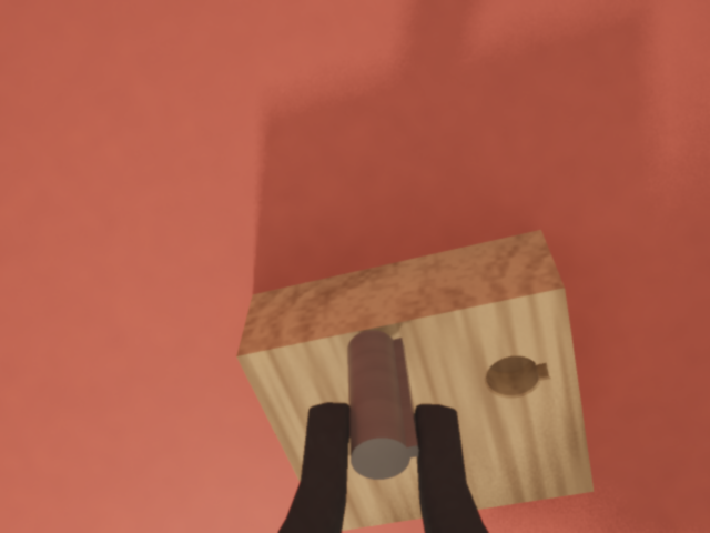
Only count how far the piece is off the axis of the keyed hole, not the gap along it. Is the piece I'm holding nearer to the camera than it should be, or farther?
It's nearer than it should be.
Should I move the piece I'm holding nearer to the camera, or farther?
I should move it farther.
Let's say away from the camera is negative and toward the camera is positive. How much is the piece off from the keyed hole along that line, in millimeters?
+14.8 mm
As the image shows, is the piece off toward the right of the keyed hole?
No
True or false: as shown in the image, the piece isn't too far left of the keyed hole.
False
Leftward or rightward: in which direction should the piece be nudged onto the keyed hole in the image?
Rightward
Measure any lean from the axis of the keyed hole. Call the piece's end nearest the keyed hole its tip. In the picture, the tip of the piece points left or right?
left
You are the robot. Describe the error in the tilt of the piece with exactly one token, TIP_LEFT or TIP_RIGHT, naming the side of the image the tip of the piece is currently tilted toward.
TIP_LEFT
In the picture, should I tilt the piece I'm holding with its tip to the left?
No
